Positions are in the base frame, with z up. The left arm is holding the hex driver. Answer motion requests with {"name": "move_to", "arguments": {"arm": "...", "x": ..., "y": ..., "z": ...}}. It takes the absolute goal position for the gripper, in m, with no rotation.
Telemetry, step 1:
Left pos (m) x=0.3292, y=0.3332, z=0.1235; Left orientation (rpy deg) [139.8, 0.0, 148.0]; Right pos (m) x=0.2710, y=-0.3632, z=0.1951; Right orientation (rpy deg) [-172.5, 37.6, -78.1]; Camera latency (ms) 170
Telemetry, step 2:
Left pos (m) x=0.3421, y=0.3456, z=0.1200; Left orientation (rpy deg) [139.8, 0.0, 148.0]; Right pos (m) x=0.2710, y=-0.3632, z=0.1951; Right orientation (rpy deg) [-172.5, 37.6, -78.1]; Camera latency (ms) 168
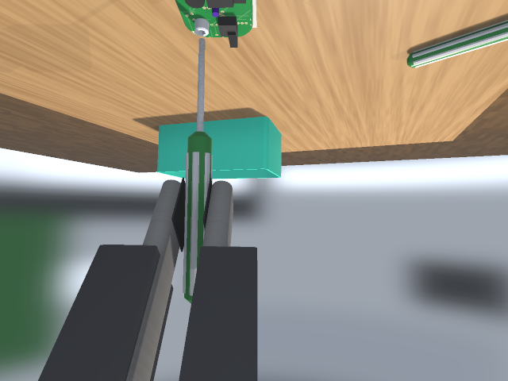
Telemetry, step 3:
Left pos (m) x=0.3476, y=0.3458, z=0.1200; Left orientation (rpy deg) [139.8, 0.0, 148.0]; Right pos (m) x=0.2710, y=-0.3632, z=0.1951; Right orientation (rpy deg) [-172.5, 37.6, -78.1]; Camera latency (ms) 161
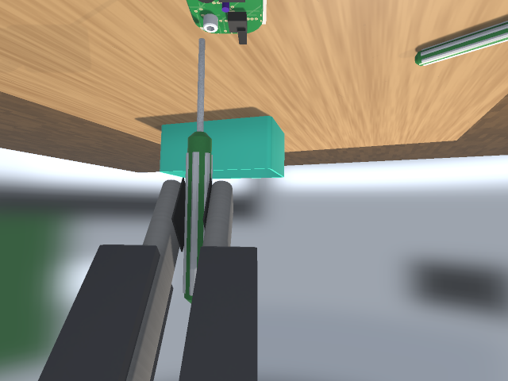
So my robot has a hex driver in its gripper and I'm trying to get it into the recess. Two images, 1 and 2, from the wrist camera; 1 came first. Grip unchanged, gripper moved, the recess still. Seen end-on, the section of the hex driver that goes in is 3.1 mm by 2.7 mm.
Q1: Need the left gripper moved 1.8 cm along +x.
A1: {"name": "move_to", "arguments": {"arm": "left", "x": 0.3656, "y": 0.3458, "z": 0.1200}}
